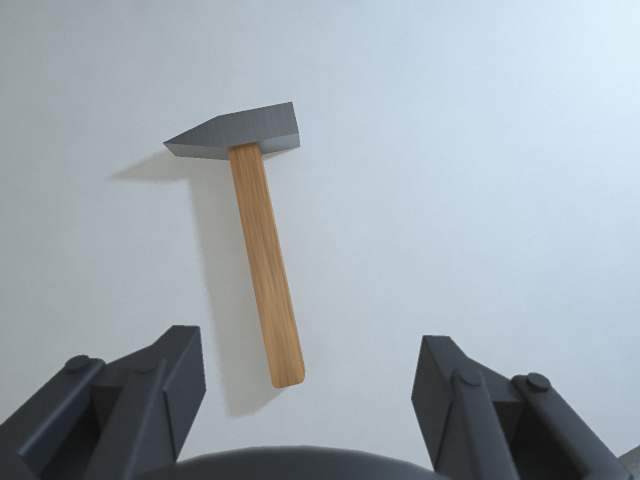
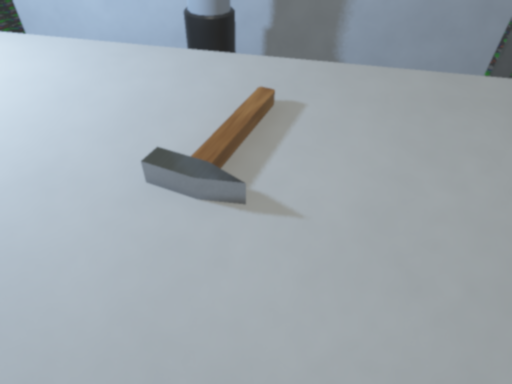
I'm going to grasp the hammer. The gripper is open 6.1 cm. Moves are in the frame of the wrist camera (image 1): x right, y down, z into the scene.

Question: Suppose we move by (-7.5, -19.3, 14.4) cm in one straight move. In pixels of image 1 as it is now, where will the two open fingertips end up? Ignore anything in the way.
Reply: (165, 13) and (252, 18)

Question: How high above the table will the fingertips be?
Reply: 2.0 cm

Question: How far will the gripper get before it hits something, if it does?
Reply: All the way

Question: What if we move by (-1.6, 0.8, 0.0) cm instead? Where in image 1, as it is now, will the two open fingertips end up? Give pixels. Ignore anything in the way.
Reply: (148, 387) and (361, 395)

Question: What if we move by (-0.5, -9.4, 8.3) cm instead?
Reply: (246, 127) and (362, 132)

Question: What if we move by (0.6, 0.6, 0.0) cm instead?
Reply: (224, 382) and (436, 390)

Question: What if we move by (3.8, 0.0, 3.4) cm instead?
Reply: (332, 329) and (490, 336)
